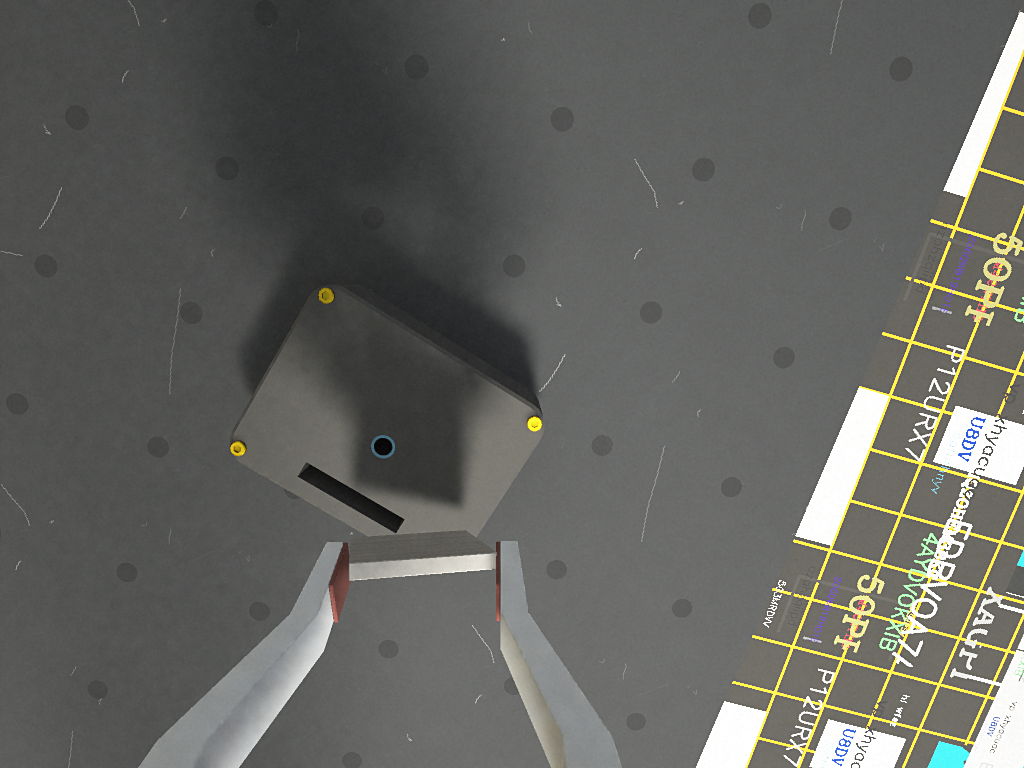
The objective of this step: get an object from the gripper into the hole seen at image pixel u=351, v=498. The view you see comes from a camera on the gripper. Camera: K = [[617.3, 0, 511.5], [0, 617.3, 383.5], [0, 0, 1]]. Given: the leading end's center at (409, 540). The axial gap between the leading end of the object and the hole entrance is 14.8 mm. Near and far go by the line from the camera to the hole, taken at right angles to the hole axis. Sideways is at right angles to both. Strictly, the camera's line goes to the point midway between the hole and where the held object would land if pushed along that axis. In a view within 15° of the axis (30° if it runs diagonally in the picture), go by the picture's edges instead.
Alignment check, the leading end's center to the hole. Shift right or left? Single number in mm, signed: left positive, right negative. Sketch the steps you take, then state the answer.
Leading end at (409, 540), hole at (351, 498)
Gap along the axis ≈ 14.8 mm
Pushed straight in, it lands at (415, 523)
Its miss has a component of 68.6 px right
Scale that way ≈ 2.7 px/mm
Offset = 68.6 / 2.7 = 25.4 mm
So: 25.4
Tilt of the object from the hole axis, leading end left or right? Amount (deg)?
left, 4 degrees
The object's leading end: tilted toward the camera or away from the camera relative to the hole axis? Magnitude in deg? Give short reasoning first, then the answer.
Leading end at (409, 540)
50 mm back along its center line: (424, 565)
If it were straight, that would be at (381, 616)
The difference has a component of 59.0 px toward the camera
At about 3.46 px/mm, that's 59.0 / 3.46 = 17.1 mm
Its tail end leans asin(17.1 / 50) = 20° that way, so its leading end points away from the camera
So: away, 20 degrees
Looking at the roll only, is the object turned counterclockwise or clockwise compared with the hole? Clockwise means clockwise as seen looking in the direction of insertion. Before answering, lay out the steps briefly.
Across its leading end, its midline runs from (350, 544) to (465, 536)
Matched to the hole, that would run from (359, 512) to (458, 567)
So it's rolled about 32° counterclockwise
So: counterclockwise
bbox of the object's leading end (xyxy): [350, 530, 465, 550]
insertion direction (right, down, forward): [-0.01, -0.16, 0.99]
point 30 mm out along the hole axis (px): (329, 530)
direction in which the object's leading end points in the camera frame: [-0.24, 0.11, 0.96]
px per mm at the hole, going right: 2.7
